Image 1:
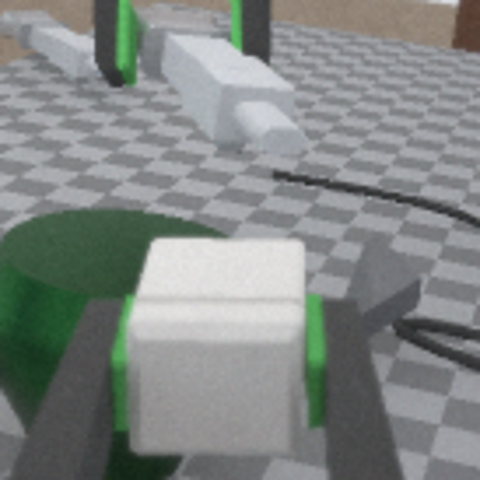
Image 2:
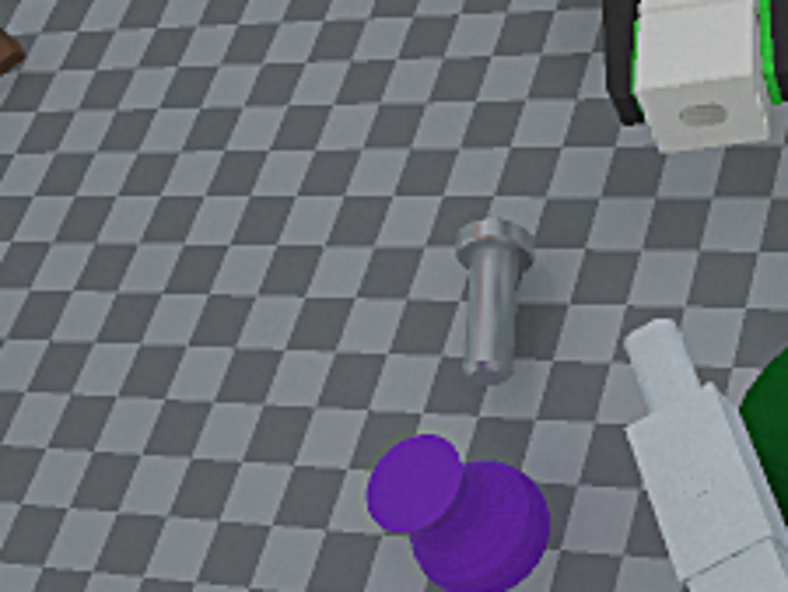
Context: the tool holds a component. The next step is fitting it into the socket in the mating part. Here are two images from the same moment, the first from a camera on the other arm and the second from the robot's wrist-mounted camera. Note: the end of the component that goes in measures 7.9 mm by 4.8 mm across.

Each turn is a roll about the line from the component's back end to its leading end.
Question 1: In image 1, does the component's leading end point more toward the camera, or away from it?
toward
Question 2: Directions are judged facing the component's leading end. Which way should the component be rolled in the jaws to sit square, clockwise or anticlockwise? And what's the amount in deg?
anticlockwise, 18 degrees
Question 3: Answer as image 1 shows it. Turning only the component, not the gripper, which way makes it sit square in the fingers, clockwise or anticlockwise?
anticlockwise
